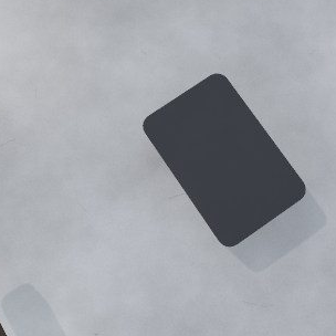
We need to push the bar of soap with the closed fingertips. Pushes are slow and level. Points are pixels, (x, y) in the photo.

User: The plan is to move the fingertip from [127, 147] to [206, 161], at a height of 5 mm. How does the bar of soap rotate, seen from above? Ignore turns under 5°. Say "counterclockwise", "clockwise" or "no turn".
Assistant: clockwise
